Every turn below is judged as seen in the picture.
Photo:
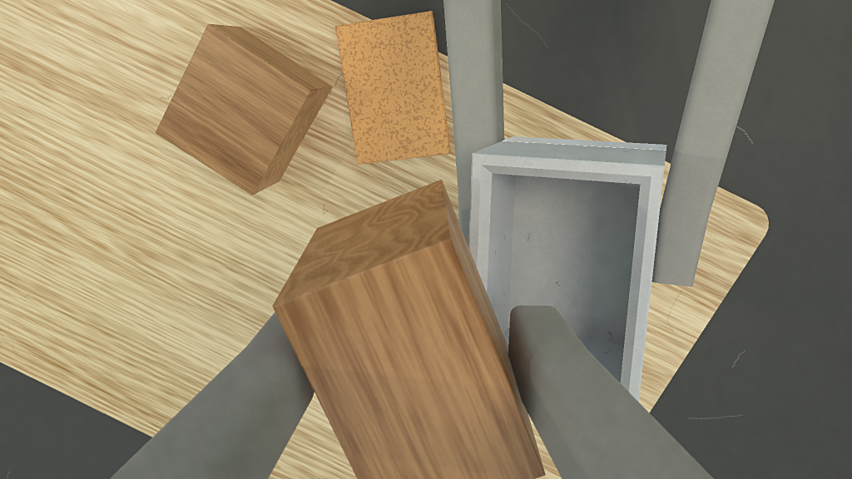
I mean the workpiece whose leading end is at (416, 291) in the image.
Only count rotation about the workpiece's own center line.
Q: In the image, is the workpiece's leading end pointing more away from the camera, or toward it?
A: away

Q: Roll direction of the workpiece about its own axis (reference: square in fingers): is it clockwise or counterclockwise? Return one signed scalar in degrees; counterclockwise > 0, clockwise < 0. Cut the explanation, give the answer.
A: 22
